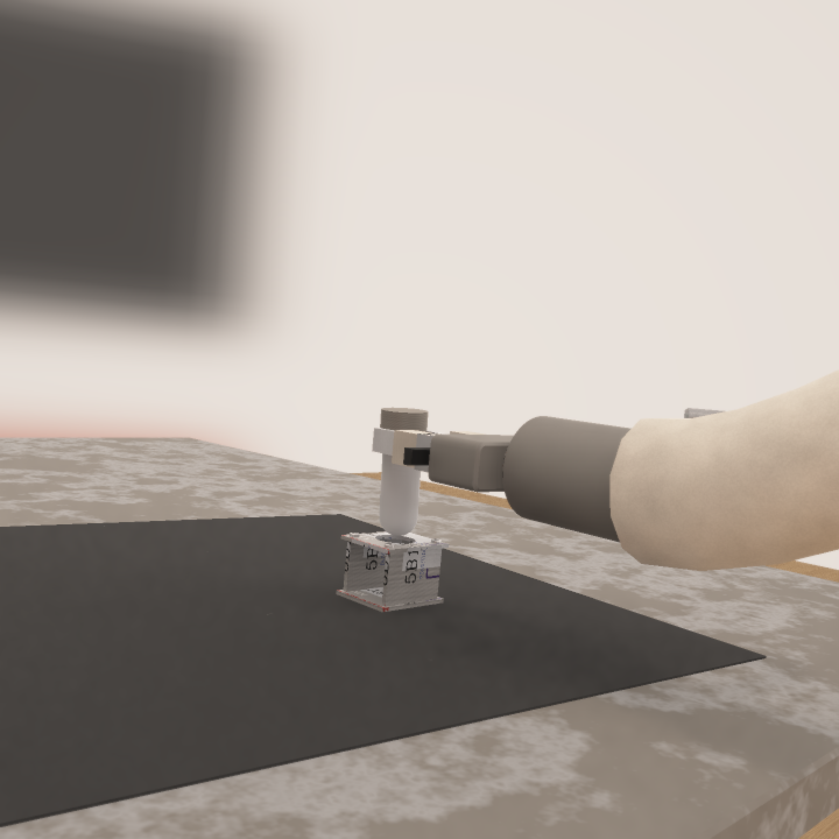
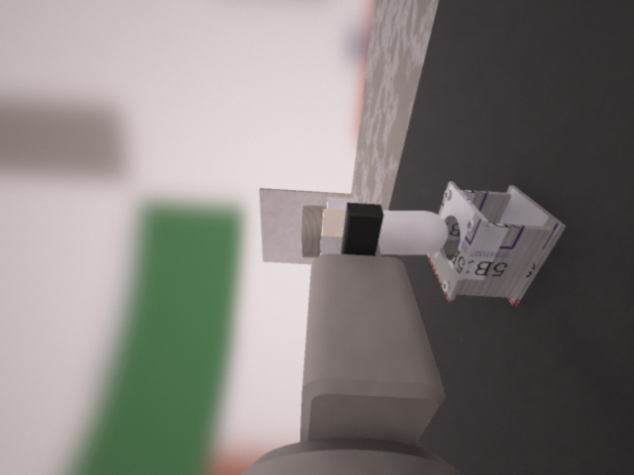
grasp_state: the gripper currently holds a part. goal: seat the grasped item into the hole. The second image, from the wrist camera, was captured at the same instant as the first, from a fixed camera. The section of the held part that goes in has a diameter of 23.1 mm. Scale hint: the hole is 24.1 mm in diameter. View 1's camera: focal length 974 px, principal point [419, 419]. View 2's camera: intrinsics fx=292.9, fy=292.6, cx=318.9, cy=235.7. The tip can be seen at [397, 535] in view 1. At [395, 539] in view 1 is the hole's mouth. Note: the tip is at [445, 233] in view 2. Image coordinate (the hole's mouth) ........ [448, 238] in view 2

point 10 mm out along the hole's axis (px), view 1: [397, 522]
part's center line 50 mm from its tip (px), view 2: [350, 232]
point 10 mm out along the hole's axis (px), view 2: [429, 236]
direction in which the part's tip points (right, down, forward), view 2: [1.00, 0.01, -0.01]
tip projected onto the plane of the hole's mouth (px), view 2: [449, 233]
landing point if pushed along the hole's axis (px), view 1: [397, 538]

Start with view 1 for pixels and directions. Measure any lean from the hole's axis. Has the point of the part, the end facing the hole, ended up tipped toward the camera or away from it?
Away from it

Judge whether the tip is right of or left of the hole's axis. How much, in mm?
right, 0.9 mm

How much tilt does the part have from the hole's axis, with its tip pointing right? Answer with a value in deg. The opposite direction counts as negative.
1.8

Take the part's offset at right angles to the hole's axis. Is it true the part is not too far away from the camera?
No

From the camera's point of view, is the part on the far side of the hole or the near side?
The far side
